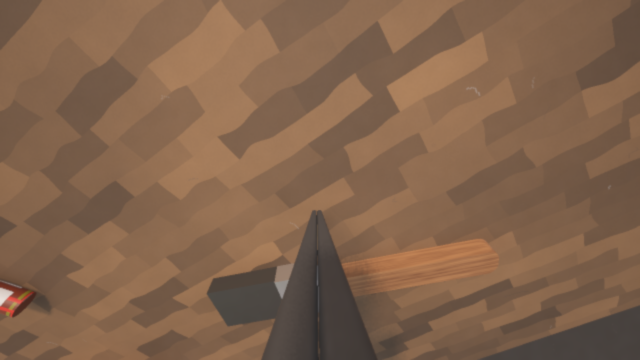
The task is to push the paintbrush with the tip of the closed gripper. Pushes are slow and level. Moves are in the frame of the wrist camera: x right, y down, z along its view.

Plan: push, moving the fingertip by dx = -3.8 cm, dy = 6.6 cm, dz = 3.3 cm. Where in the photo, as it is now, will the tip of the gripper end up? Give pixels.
(261, 307)

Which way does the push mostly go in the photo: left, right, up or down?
down

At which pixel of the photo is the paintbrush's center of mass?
(330, 283)

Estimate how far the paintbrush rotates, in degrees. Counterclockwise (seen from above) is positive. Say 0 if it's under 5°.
17

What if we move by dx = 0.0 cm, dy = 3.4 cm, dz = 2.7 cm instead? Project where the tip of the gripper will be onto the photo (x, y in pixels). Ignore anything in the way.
(317, 264)

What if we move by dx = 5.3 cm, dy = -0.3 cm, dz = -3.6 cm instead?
(446, 224)
